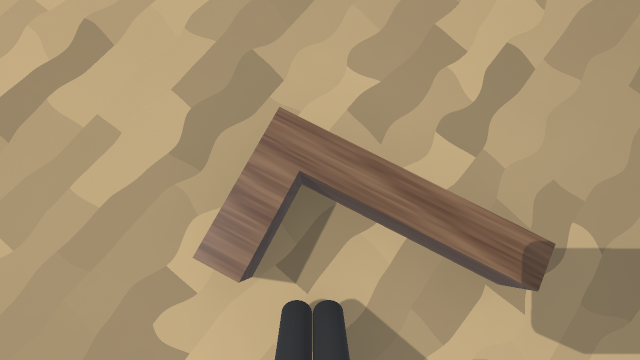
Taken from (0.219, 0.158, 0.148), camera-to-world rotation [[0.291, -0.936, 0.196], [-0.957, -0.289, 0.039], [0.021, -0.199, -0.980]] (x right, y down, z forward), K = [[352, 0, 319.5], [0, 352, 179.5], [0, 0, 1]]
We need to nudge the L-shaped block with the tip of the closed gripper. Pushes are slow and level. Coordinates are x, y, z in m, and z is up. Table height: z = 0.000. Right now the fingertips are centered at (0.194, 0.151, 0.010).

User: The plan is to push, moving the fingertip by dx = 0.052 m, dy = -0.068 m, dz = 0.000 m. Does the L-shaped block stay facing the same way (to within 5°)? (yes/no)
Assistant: no

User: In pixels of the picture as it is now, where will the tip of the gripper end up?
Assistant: (517, 241)

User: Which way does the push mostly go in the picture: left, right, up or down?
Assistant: right
